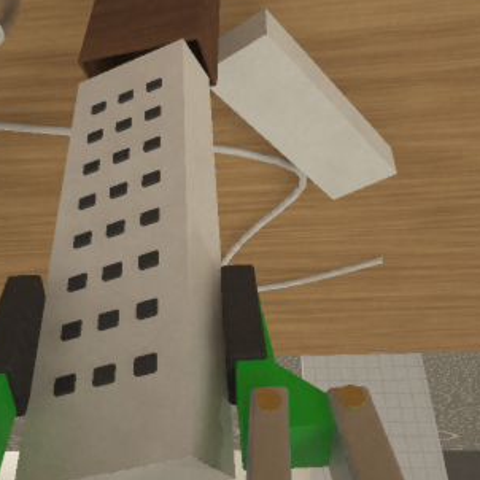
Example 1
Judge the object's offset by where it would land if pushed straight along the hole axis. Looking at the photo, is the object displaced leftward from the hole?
Yes

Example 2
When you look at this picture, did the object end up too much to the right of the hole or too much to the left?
left

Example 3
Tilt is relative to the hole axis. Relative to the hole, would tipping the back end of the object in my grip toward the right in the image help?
No

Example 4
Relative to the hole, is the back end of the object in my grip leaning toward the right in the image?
Yes

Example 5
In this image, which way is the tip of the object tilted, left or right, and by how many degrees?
Left, 4 degrees

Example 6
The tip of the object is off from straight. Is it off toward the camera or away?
away

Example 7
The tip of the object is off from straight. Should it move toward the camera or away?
toward

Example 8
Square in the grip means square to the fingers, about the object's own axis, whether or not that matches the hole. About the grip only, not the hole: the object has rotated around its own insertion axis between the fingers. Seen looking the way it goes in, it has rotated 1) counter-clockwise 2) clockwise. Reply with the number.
1

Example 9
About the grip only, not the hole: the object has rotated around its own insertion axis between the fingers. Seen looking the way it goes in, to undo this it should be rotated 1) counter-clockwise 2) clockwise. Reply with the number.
2

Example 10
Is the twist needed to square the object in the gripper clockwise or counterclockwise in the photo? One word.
clockwise

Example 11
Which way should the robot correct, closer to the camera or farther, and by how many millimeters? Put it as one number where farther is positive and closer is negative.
+3 mm

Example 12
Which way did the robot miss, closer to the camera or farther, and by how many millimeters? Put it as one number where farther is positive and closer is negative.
-3 mm

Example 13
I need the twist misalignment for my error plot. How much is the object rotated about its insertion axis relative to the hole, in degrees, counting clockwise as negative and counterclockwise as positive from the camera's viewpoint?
11°

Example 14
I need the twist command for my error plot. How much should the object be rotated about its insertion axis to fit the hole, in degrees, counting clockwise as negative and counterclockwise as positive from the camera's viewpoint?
-11°
